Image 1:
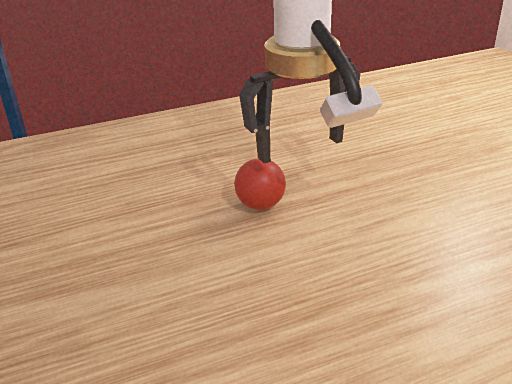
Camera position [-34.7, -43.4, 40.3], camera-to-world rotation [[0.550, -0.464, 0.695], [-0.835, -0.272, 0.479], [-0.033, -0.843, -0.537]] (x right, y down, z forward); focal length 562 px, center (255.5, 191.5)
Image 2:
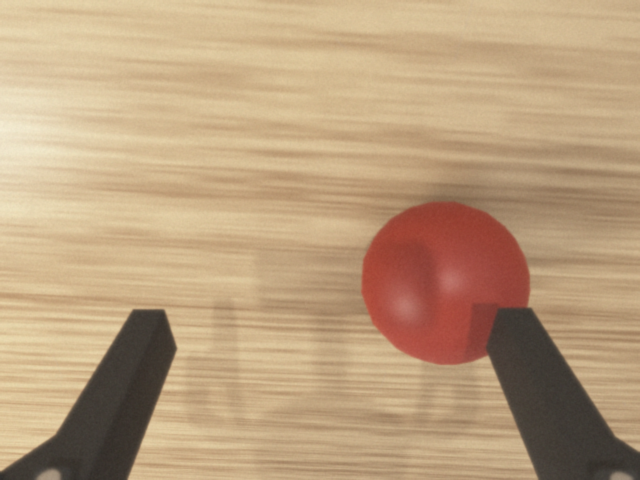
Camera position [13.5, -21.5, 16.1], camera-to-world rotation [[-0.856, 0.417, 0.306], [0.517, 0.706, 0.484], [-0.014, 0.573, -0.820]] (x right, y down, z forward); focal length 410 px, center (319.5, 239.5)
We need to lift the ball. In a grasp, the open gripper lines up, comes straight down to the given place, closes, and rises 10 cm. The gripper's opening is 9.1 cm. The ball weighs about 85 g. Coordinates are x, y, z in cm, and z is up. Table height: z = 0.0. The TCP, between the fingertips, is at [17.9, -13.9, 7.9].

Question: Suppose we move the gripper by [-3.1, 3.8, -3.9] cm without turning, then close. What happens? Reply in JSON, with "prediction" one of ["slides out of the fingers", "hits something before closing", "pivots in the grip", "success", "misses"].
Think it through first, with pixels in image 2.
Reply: Open fingertips: [329, 285] and [568, 284]
Their height above the table: 4.1 cm
Way in: clear.
The fingers overlap it by 2.4 cm from their tips.
Width at the pads: 6.1 cm
Once gripped, the pads press on it about 10° from head-on.
Weight: about 85 g
Center of mass: [440, 281], 0.6 cm horizontally from the middle of where it's gripped
The pads can hold that.
Answer: {"prediction": "success"}

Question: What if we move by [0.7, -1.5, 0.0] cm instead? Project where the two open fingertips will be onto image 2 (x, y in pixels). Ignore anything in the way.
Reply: [115, 305] and [449, 304]

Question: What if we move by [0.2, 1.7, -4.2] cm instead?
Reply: [230, 277] and [464, 275]

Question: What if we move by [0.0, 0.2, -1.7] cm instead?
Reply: [191, 295] and [476, 294]

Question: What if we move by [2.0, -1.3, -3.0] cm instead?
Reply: [129, 261] and [392, 259]

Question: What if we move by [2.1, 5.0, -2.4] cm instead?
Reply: [236, 376] and [459, 376]

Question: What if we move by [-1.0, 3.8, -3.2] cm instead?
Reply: [284, 319] and [522, 318]
